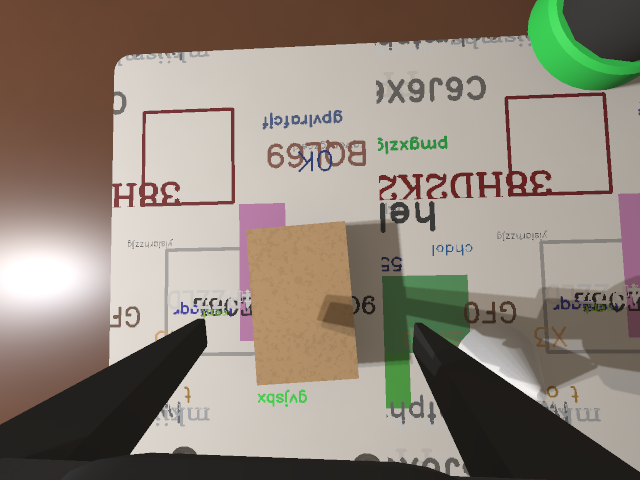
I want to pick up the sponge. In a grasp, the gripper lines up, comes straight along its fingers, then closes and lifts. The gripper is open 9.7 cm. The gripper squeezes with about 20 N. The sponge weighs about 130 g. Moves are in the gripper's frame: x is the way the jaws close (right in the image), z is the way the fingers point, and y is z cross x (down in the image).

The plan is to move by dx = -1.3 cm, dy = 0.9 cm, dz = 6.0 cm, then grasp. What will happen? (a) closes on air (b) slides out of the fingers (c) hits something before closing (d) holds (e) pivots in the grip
d

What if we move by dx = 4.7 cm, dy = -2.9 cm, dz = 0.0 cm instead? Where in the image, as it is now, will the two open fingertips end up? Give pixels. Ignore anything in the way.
(305, 274) and (529, 277)

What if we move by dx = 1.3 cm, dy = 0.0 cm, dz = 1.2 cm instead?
(241, 319) and (432, 323)
